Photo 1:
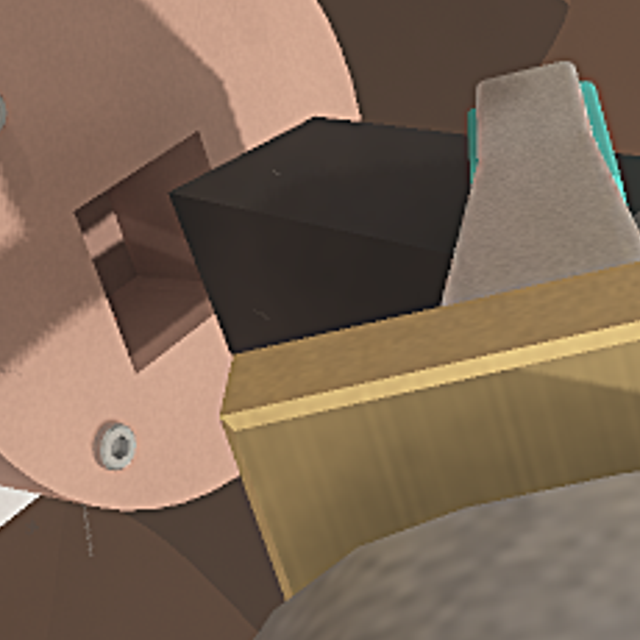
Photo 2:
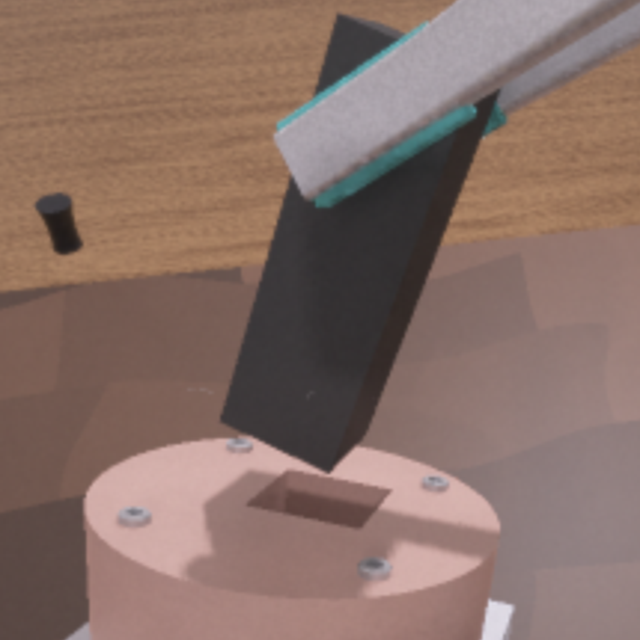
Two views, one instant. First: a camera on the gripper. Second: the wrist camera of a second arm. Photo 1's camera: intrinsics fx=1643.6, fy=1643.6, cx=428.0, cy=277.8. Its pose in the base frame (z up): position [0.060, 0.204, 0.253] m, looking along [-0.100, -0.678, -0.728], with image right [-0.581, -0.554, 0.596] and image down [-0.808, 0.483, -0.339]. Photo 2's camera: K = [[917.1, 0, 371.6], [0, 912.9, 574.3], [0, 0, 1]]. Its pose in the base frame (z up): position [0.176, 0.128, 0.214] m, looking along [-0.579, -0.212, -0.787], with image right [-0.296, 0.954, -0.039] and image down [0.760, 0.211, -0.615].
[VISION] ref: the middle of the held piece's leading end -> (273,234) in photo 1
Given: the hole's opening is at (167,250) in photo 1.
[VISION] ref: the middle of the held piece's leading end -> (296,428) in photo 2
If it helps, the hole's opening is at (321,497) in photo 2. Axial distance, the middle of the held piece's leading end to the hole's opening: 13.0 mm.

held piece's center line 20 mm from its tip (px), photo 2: (328,335)
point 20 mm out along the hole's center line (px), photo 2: (329,400)
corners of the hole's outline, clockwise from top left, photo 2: (244,505), (288,468), (393,489), (360,529)
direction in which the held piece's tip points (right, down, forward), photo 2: [-0.34, 0.78, 0.53]
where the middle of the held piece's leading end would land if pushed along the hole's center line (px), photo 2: (292,490)
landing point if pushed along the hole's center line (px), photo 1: (200,230)
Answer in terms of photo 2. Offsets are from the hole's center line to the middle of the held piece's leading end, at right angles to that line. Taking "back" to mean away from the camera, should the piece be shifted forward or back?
forward
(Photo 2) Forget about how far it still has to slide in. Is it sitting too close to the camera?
No
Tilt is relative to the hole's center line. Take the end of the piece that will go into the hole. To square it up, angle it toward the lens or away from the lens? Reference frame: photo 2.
Toward the lens
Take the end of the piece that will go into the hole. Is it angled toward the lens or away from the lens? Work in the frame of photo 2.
Away from the lens
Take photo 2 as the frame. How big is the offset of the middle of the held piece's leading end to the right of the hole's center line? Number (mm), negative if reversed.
-6.0
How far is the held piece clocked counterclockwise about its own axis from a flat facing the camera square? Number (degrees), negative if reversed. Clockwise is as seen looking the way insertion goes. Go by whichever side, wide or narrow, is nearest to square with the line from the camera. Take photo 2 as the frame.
-14
